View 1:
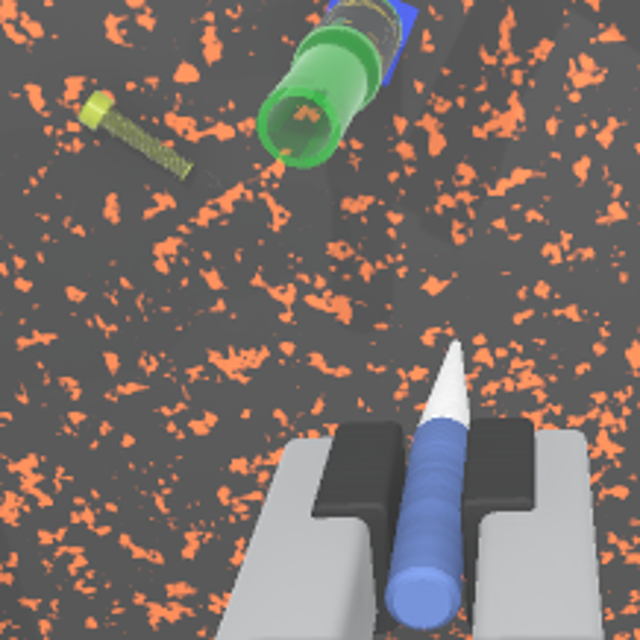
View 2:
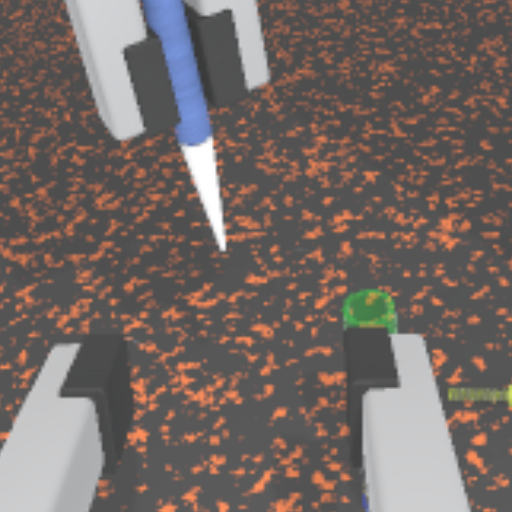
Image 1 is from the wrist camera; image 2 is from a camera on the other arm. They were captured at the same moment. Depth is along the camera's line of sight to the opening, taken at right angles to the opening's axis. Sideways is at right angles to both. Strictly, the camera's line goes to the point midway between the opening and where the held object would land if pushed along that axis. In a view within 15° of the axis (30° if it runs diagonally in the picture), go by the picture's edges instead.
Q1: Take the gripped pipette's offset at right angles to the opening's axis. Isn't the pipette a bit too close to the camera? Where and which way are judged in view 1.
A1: No
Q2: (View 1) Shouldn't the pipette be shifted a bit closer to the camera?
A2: Yes
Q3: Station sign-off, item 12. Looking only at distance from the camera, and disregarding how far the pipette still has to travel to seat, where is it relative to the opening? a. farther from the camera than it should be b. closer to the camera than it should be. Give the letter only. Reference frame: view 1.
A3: a
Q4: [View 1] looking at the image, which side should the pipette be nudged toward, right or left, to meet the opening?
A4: left
